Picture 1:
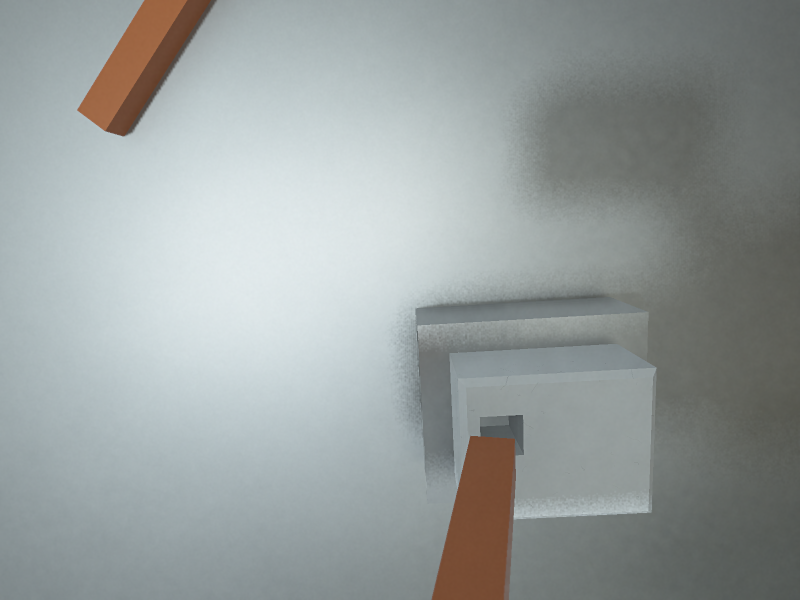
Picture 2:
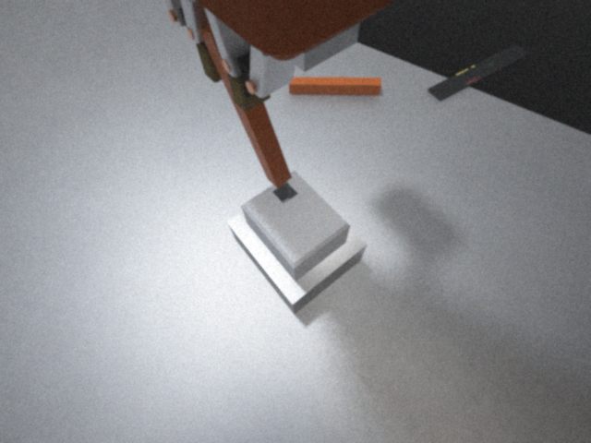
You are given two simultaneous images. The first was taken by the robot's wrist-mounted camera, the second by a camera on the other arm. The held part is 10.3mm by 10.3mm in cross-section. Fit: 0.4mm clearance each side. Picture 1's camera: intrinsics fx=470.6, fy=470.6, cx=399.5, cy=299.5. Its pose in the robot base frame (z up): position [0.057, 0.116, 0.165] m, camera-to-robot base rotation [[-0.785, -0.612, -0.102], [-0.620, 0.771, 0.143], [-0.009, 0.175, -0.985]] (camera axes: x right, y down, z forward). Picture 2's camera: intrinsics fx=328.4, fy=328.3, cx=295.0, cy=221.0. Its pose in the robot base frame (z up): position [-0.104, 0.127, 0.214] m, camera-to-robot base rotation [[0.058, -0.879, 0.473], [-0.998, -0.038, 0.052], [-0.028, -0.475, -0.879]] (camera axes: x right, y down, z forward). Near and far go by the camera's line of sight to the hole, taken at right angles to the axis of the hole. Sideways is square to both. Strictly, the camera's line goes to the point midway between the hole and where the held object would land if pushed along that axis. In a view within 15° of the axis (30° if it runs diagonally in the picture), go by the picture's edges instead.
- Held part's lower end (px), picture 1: [493, 456]
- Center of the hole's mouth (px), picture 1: [501, 436]
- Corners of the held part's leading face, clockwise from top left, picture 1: [470, 435], [515, 438], [515, 477], [472, 473]
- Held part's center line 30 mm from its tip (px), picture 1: [479, 552]
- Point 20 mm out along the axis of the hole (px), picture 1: [520, 478]
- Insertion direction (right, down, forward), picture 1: [0.01, -0.18, 0.98]
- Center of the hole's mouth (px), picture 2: [285, 192]
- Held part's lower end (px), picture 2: [279, 178]
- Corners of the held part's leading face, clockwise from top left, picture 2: [267, 179], [281, 169], [291, 177], [277, 188]
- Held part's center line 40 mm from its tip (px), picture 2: [255, 120]
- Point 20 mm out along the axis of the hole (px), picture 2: [283, 172]
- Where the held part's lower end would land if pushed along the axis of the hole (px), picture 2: [280, 188]
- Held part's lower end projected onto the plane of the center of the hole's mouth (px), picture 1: [486, 437]
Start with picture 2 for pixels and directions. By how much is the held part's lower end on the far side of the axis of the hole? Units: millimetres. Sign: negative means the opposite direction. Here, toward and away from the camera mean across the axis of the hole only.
3.4
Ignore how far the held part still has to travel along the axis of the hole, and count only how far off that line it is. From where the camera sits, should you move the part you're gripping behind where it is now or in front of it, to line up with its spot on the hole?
In front
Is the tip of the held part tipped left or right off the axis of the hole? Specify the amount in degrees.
Right, 12 deg
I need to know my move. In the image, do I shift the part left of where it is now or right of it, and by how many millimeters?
Right of it, 2.3 mm
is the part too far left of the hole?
yes
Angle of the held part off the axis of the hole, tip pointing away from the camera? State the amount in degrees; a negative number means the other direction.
-11
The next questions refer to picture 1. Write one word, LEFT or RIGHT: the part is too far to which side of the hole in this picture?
LEFT
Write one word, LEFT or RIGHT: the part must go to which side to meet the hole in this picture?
RIGHT
